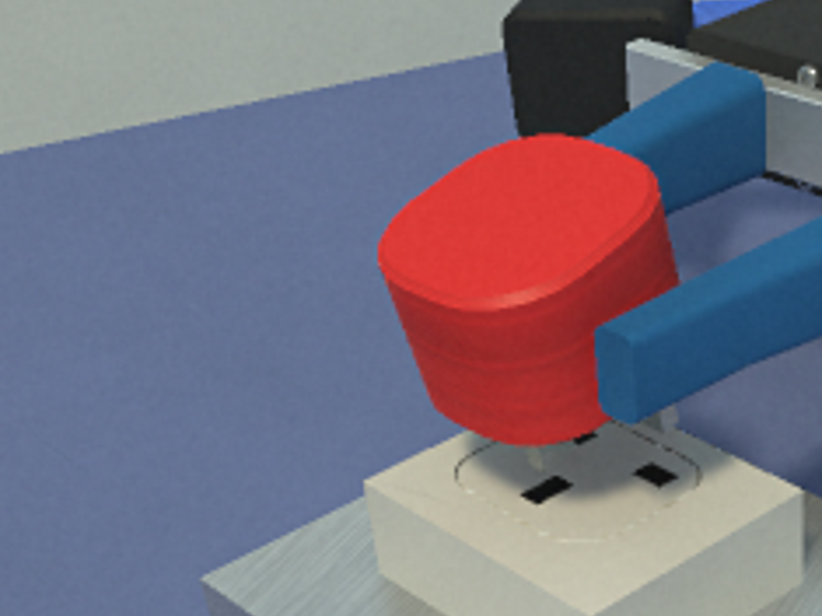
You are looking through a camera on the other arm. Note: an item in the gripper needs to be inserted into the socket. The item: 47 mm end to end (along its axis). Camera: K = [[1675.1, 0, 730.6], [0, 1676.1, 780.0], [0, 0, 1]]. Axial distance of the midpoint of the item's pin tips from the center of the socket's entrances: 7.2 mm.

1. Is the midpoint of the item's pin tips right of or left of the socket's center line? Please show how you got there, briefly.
Bottom at [581, 434], socket at [577, 473]
Gap along the axis ≈ 7.2 mm
Pushed straight in, it lands at [584, 468]
Its miss has a component of 7.7 px right
Scale that way ≈ 5.39 px/mm
Offset = 7.7 / 5.39 = 1.4 mm
Final answer: Right
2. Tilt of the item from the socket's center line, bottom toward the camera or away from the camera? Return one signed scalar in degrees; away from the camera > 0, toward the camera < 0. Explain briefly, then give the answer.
If it were straight, the item would be seen about 60° from end-on
It's seen about 52° from end-on
Its top leans 60 - 52 = 8° toward the camera, so its bottom points away from the camera
Final answer: 8
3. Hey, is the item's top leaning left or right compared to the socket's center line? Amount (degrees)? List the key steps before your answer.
Bottom at [581, 434]
30 mm back along its center line: [540, 298]
If it were straight, that would be at [568, 280]
The difference has a component of 28.6 px left
At about 5.88 px/mm, that's 28.6 / 5.88 = 4.9 mm
Its top leans asin(4.9 / 30) = 9° that way, so its bottom points right
Final answer: Left, 9 degrees
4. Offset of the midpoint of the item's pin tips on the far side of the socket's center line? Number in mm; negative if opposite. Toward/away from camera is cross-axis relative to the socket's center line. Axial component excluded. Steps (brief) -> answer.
Bottom at [581, 434], socket at [577, 473]
Gap along the axis ≈ 7.2 mm
Pushed straight in, it lands at [584, 468]
Its miss has a component of 4.7 px away from the camera
Scale that way ≈ 2.84 px/mm
Offset = 4.7 / 2.84 = 1.7 mm
Final answer: 1.7
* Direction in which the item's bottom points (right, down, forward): [0.16, 0.61, 0.77]
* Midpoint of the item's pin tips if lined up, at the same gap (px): [574, 439]
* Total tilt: 13 degrees
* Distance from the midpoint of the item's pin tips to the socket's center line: 2.2 mm
